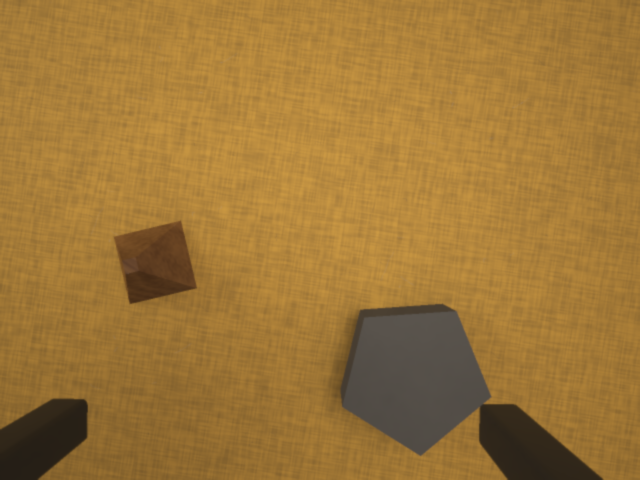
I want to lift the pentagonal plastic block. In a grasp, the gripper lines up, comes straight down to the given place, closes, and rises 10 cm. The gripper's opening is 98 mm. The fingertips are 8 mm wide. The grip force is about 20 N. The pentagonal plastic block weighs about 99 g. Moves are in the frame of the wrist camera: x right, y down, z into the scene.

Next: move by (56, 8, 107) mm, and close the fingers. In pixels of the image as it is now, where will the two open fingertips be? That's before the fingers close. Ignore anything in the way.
(315, 342) and (502, 344)

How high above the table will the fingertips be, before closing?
34 mm

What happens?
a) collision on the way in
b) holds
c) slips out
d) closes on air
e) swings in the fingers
d

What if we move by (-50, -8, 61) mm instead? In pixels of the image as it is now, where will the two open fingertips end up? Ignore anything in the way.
(54, 331) and (294, 334)
